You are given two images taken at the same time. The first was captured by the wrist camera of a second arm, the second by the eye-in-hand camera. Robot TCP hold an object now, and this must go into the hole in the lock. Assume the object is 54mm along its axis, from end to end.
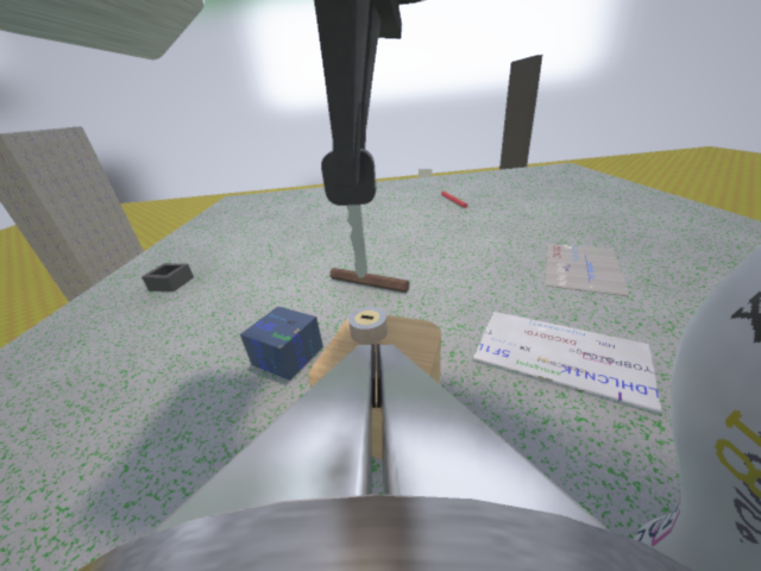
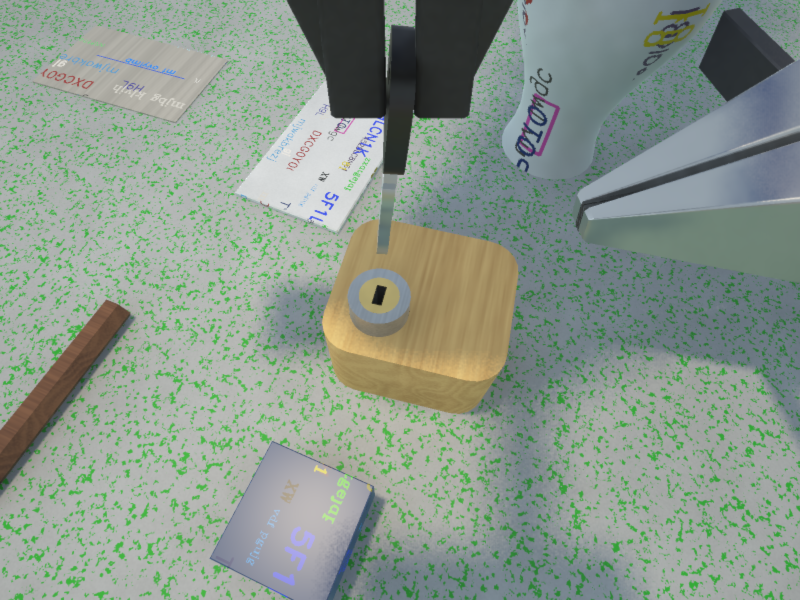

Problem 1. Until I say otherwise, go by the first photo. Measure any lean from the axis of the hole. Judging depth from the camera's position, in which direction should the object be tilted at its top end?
Away from the camera's position
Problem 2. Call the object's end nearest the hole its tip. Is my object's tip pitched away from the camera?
Yes.
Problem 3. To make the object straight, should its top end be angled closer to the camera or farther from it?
It should be angled farther from the camera.
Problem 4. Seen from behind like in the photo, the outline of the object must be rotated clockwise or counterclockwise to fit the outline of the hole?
clockwise
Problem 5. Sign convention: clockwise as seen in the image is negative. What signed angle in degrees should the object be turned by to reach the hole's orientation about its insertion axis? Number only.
-13.5
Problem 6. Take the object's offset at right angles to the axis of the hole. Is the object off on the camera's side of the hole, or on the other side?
the camera's side
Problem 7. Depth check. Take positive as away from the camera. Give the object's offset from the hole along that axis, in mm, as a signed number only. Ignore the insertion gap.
-0.7
